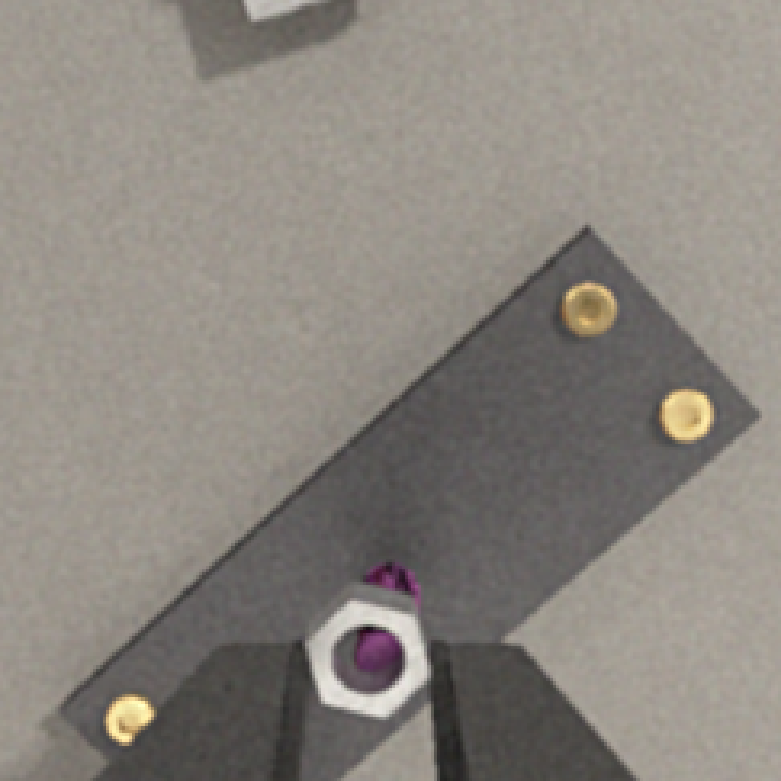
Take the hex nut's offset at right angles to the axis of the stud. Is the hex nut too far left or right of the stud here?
left
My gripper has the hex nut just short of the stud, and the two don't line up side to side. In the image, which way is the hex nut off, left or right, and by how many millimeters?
Left, 1.7 mm
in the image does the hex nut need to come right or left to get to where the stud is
right
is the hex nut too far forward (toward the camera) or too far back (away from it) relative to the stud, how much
too far forward, 2.4 mm
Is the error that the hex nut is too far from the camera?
No
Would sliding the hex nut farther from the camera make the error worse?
No
